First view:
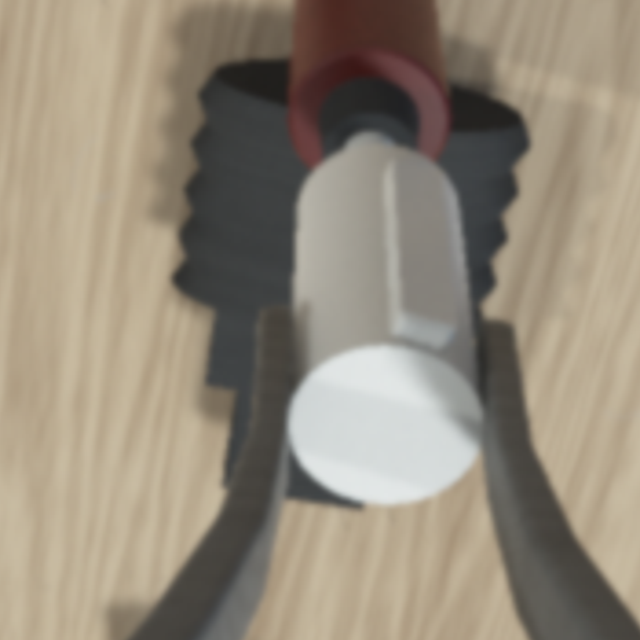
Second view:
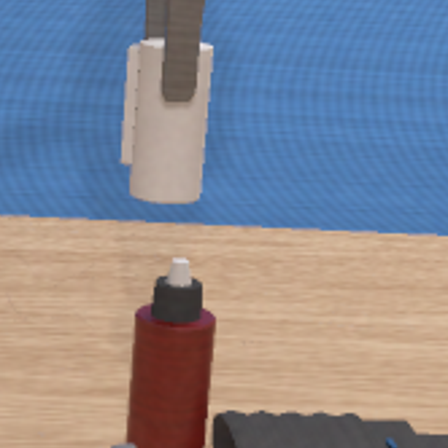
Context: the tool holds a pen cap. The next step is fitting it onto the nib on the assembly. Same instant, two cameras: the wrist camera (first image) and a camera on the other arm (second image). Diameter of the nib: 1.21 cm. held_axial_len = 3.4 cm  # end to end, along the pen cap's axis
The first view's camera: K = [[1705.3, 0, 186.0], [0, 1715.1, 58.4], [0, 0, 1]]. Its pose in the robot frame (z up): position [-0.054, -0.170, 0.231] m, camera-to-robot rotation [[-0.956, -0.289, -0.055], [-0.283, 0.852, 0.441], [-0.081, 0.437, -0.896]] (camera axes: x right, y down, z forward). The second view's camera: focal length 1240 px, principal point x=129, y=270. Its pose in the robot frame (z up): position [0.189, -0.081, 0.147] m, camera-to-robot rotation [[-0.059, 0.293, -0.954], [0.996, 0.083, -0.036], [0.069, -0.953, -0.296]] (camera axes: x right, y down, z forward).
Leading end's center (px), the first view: x=377, y=212
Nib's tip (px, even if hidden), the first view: x=370, y=179
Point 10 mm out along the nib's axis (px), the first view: x=372, y=226
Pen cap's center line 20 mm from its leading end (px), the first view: x=381, y=326
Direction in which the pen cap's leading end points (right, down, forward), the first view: [0.08, -0.44, 0.90]
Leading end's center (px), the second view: x=164, y=195
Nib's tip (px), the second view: x=180, y=260
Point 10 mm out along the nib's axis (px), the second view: x=184, y=219
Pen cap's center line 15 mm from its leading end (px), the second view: x=169, y=131
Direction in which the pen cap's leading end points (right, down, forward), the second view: [-0.07, 0.95, 0.30]
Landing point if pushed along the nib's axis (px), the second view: x=159, y=260
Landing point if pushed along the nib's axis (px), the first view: x=374, y=138
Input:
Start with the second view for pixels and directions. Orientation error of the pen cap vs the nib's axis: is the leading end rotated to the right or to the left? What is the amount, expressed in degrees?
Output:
0 degrees
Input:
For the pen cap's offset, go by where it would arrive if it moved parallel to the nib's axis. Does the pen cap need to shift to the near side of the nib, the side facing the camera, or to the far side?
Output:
far
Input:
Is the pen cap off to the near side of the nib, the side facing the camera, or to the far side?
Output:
near
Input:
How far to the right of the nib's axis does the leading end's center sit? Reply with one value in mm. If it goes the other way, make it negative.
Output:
-5
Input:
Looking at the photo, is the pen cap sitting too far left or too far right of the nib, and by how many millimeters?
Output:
Too far left, 5 mm
